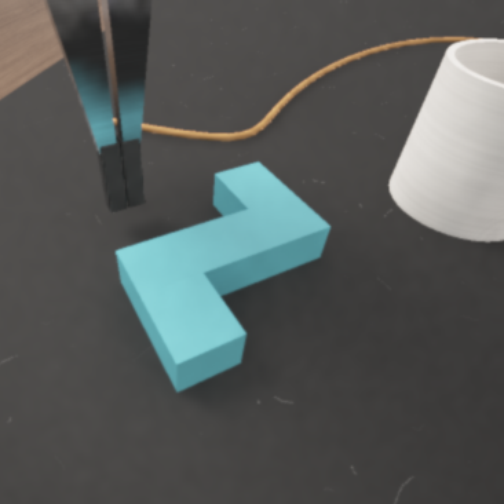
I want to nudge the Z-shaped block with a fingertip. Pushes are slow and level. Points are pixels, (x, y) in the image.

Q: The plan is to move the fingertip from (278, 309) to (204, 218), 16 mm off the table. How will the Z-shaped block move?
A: It slides along with almost no turn.

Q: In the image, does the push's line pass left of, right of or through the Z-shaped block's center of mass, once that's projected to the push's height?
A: Through it

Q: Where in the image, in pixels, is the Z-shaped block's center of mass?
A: (225, 254)
